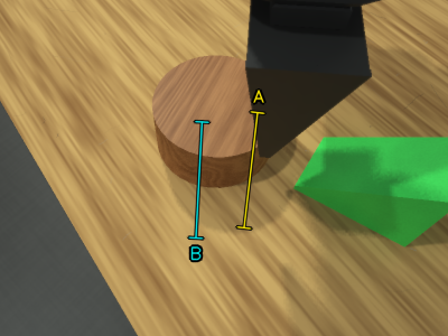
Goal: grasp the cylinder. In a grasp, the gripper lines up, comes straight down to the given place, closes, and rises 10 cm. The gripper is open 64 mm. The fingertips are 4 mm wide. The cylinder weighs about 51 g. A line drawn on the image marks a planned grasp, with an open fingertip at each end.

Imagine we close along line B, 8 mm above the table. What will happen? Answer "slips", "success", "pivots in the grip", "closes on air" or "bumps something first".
bumps something first
